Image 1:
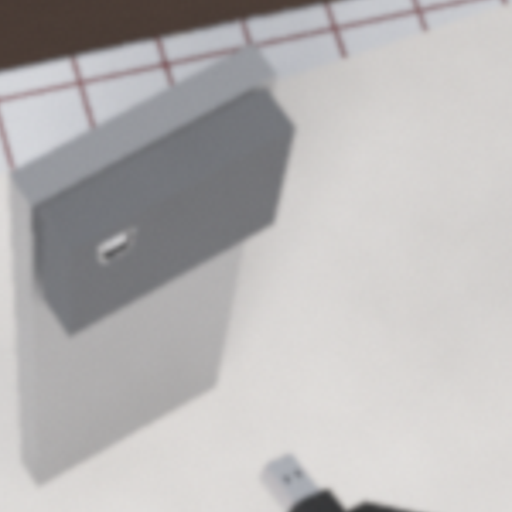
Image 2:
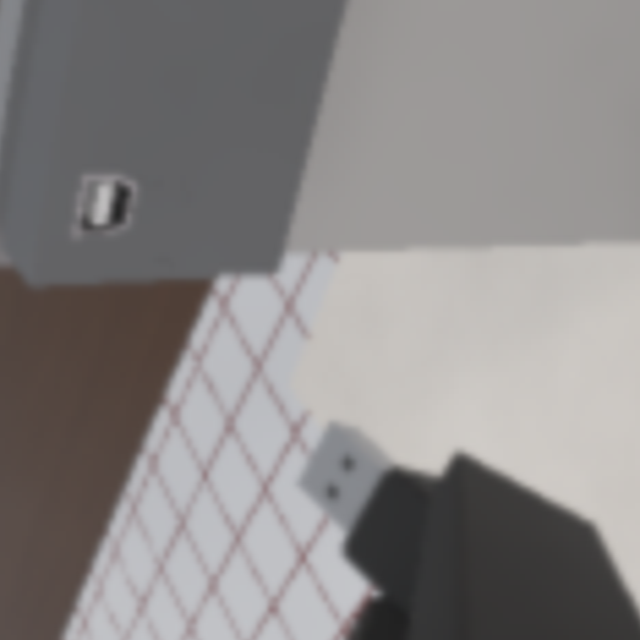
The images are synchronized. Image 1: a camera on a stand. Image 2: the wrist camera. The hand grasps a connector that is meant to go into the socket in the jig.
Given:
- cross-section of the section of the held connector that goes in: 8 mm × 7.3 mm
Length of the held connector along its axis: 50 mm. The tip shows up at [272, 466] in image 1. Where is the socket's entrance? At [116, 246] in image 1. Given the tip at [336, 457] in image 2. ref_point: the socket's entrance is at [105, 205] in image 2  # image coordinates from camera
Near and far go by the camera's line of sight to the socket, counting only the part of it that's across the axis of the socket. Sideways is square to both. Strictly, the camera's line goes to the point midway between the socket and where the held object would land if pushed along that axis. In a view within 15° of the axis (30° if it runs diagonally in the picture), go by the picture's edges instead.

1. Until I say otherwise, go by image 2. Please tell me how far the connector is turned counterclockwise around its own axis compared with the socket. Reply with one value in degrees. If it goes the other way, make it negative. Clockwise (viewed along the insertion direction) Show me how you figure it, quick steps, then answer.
Across its tip, its midline runs from [319, 487] to [353, 426]
Matched to the socket, that would run from [329, 487] to [343, 425]
So it's rolled about 19° clockwise
So: -19
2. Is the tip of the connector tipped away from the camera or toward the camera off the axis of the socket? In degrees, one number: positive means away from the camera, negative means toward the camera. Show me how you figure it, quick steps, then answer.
Tip at [336, 457]
10 mm back along its center line: [386, 505]
If it were straight, that would be at [388, 508]
The difference has a component of 2.7 px toward the camera
At about 5.81 px/mm, that's 2.7 / 5.81 = 0.5 mm
Its rear end leans asin(0.5 / 10) = 3° that way, so its tip points away from the camera
So: 3
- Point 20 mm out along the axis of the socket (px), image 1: [160, 311]
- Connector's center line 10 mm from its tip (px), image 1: [298, 499]
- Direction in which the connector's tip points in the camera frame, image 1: [-0.56, -0.79, 0.26]
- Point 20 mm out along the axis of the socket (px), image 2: [163, 264]
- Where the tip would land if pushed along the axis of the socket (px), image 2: [91, 206]
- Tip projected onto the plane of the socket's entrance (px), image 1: [116, 241]
